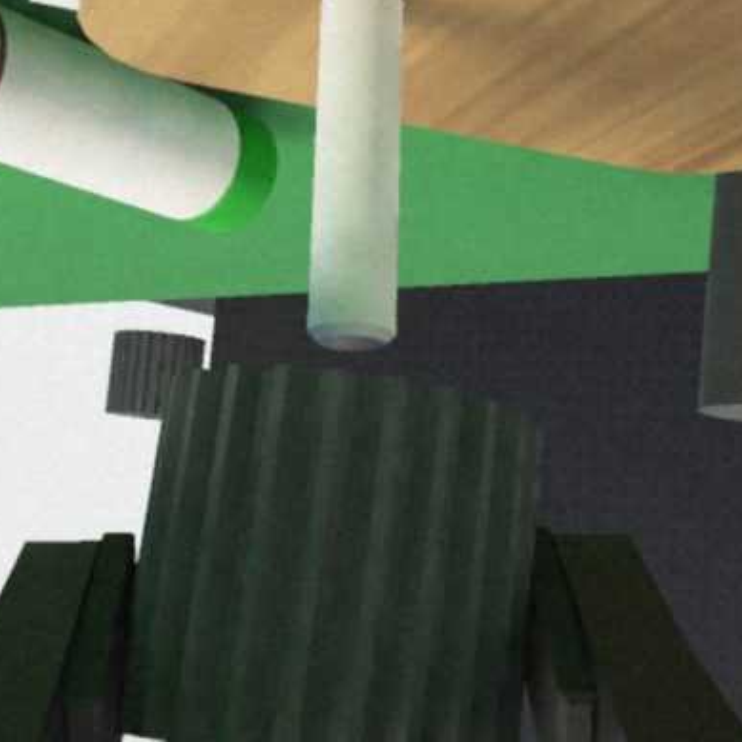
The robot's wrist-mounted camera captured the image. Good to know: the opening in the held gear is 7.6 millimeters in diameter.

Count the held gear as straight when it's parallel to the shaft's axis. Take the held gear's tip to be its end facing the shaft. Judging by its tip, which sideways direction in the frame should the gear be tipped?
Left
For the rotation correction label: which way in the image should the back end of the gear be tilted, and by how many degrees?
Right, 5°
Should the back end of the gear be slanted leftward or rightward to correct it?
It should be slanted rightward.
